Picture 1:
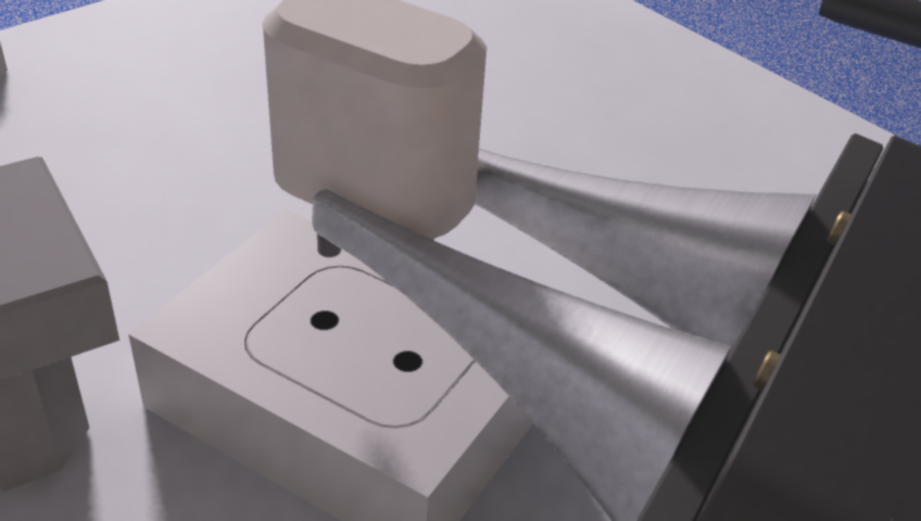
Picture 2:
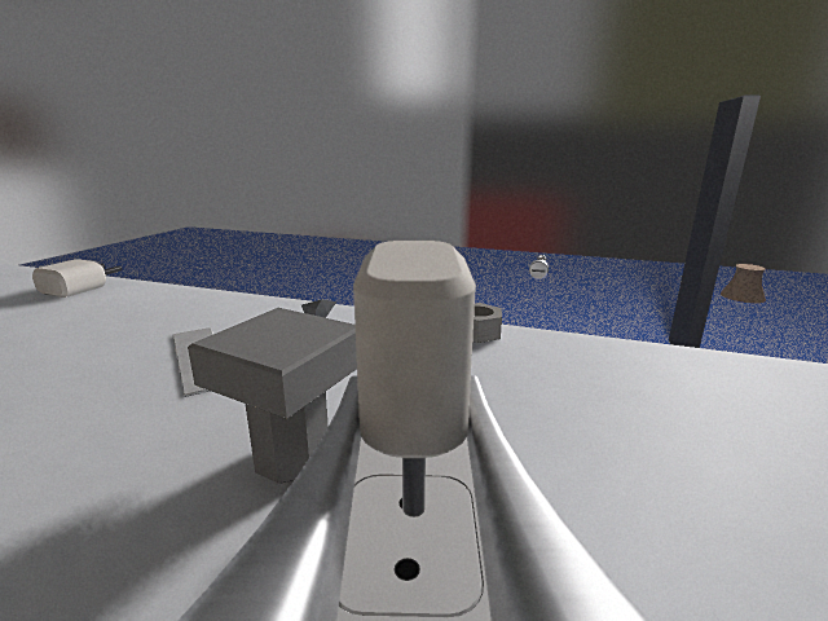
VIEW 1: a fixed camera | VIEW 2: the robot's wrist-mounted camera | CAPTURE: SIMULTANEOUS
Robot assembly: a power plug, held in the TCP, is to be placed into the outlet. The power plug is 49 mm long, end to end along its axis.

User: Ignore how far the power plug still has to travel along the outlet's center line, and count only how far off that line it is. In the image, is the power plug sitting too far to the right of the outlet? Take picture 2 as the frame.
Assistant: Yes

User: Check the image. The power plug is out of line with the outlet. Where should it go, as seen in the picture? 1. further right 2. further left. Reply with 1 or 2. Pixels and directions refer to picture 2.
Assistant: 2

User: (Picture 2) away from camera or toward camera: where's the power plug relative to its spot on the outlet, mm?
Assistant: toward camera, 1 mm

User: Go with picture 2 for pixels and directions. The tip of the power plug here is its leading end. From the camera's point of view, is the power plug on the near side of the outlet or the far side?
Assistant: The near side.
